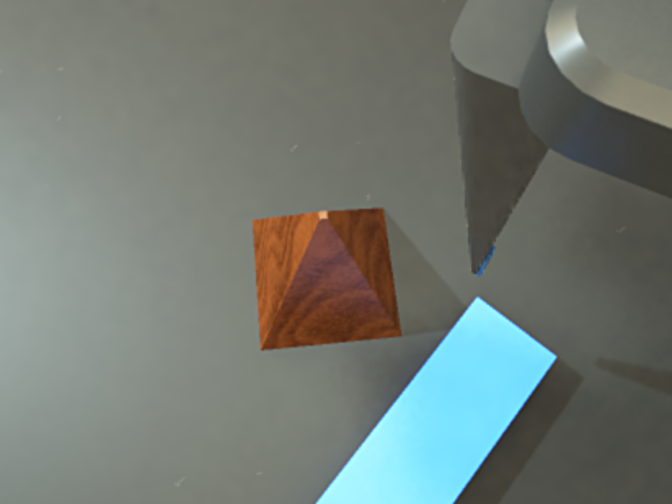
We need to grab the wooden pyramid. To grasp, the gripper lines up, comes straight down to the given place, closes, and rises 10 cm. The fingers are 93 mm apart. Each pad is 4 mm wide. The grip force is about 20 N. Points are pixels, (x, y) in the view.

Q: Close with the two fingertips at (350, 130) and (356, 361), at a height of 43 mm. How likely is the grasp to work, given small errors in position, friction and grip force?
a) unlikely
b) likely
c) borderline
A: b
